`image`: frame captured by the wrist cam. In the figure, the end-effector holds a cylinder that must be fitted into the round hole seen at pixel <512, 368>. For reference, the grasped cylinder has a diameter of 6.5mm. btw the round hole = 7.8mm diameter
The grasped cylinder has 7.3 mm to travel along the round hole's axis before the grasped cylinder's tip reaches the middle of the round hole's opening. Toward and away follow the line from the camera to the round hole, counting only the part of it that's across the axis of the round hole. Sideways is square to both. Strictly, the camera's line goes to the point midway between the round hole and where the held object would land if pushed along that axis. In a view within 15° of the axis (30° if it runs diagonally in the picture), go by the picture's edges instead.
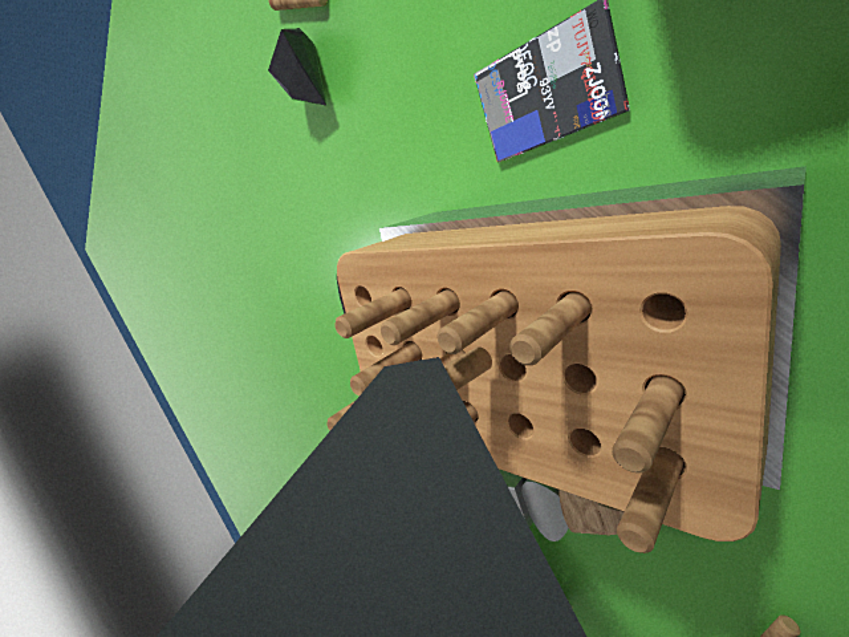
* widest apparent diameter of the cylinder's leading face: 18 px
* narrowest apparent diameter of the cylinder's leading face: 12 px
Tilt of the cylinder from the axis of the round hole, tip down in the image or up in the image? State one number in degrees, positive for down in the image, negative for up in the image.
+5
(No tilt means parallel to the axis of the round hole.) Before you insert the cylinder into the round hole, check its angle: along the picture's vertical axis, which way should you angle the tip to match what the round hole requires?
Up
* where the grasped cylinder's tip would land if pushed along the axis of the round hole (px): (498, 346)
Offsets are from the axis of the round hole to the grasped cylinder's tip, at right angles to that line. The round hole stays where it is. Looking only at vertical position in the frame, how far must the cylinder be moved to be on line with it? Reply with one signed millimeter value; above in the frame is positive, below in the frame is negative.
-7 mm
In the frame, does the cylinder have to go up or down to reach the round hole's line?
It has to go down in the frame.
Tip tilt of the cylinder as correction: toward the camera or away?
As correction, the tip should be tilted 4° away from the camera.
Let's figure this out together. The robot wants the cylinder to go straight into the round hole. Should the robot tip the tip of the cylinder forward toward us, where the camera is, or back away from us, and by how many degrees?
Back away from us, 4 degrees.
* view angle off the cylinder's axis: 47 deg
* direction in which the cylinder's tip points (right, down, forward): [0.72, -0.32, 0.62]
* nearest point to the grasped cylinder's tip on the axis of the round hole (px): (498, 380)
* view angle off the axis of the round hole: 40 deg
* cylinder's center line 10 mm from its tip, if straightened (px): (462, 374)
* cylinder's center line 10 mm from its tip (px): (458, 372)
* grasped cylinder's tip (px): (484, 357)
